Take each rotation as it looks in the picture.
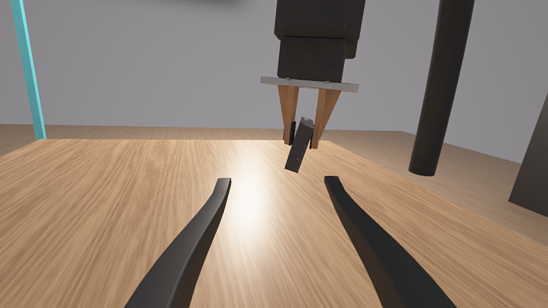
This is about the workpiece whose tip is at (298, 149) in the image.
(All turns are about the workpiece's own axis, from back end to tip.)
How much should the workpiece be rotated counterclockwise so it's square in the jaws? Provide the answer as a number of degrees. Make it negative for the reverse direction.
12
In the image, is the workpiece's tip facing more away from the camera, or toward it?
Toward
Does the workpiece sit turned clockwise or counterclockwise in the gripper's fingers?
Clockwise
